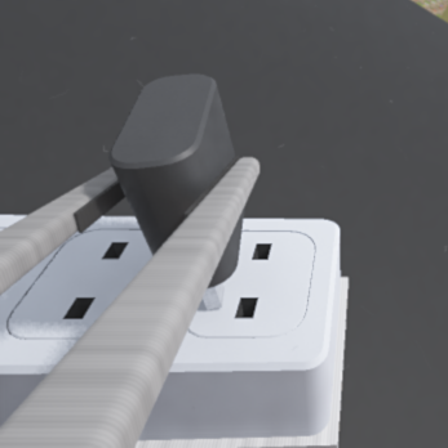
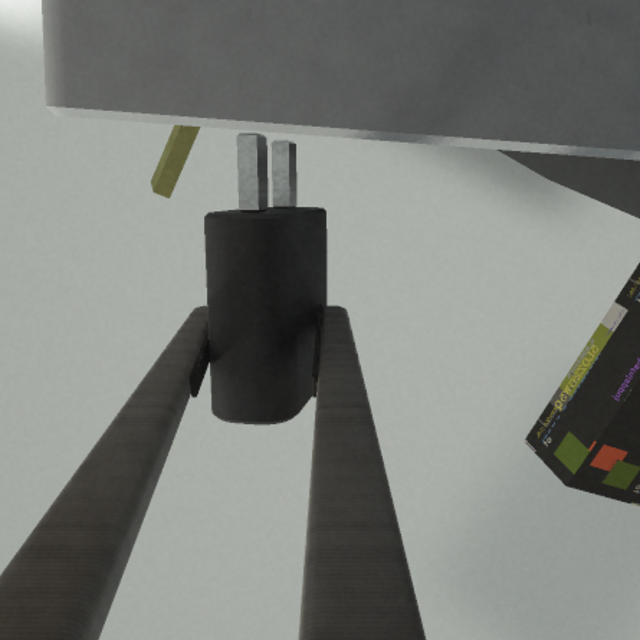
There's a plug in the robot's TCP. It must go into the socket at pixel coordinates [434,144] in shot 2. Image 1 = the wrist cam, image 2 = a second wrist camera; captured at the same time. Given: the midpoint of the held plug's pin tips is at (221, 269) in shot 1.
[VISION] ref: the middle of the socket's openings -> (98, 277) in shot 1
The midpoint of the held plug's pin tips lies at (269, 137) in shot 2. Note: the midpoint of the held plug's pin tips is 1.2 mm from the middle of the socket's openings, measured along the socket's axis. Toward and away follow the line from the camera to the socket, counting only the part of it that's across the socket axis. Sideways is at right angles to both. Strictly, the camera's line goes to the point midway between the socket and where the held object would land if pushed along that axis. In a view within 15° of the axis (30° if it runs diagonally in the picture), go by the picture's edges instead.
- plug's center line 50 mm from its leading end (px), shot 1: (174, 134)
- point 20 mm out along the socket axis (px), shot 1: (79, 225)
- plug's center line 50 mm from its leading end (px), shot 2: (274, 367)
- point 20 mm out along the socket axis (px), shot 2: (424, 241)
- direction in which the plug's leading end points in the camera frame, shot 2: [0.00, -0.98, -0.19]
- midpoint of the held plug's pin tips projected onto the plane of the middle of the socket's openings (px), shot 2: (269, 131)
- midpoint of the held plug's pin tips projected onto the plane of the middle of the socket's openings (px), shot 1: (221, 272)

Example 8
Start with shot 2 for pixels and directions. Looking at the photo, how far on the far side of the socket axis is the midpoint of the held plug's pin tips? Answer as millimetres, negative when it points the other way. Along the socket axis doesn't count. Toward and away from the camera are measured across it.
3.9

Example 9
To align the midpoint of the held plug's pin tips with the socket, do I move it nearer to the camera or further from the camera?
nearer

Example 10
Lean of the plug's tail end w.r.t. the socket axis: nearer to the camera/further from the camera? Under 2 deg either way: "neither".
nearer

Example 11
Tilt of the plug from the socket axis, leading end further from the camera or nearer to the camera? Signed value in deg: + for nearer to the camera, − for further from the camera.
-4

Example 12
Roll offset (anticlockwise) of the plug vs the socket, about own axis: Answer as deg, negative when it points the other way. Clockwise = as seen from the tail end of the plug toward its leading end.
7

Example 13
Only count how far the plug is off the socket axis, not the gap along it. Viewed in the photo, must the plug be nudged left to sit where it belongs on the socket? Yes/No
No

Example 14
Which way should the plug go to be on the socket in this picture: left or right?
right

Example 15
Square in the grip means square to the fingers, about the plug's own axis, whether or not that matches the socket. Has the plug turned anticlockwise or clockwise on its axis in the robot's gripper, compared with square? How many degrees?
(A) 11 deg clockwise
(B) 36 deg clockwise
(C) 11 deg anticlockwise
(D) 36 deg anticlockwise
C
